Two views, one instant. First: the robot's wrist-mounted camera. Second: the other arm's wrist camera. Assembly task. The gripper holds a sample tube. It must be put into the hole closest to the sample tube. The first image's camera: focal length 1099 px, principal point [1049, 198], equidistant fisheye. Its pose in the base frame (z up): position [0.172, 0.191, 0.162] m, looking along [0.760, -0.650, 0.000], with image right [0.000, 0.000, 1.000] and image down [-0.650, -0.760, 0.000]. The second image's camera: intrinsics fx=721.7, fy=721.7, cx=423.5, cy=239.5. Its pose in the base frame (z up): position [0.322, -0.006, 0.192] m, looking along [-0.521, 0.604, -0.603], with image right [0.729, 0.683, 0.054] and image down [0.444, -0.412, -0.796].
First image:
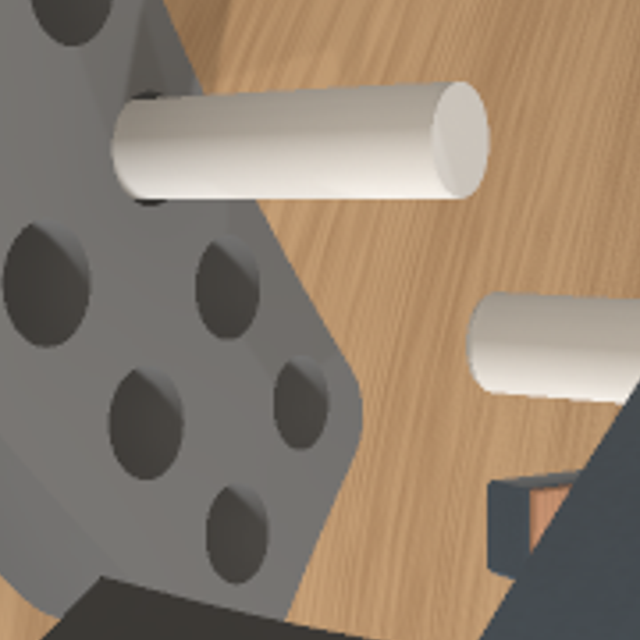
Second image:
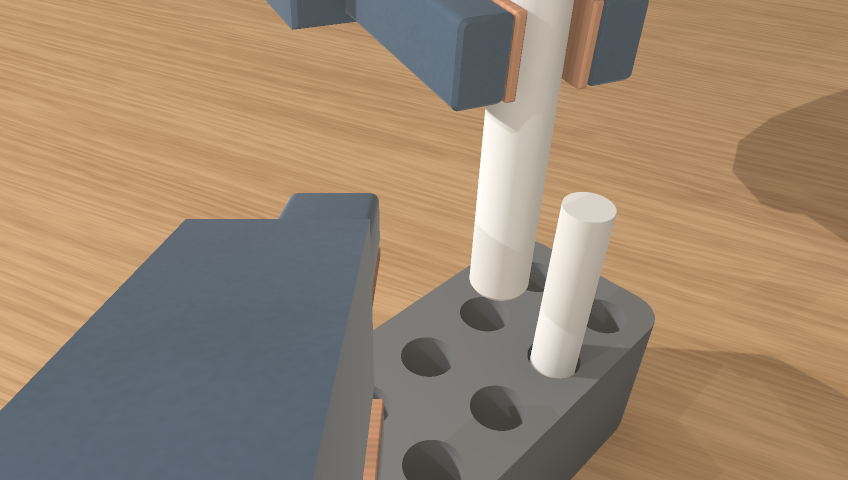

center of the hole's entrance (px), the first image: [228, 287]
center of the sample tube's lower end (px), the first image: [487, 341]
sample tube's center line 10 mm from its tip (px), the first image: [556, 346]
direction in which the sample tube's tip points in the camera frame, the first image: [-1.00, -0.02, -0.01]
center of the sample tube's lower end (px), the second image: [498, 282]
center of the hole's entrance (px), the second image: [498, 407]
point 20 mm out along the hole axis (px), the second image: [508, 353]
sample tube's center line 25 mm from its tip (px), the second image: [510, 186]
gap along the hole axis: 44.0 mm
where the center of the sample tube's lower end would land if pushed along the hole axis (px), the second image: [478, 414]
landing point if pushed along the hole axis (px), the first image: [238, 326]
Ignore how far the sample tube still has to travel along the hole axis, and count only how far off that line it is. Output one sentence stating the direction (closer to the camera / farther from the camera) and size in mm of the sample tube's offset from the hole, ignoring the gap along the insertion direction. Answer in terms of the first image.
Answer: The sample tube is 2.5 mm farther from the camera.
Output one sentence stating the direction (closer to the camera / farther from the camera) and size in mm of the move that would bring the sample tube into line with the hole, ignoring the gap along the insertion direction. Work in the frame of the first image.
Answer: Move it 2.5 mm closer to the camera.
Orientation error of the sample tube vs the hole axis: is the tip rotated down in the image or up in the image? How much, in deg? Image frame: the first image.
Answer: up, 1°
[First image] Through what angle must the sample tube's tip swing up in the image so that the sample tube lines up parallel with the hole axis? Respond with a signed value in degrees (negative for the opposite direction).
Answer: -1
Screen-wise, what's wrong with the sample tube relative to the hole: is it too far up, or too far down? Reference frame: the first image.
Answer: It's too far down on the screen.
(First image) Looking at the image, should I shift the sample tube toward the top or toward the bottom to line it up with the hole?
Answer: Shift it toward the top of the image.
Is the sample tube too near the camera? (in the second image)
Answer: Yes
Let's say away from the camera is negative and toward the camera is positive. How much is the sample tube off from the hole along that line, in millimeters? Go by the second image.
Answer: +3.5 mm
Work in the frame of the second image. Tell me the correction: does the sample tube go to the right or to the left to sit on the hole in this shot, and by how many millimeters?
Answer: To the right, 4.7 millimeters
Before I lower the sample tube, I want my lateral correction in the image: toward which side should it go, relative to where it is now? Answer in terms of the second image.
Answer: The right.
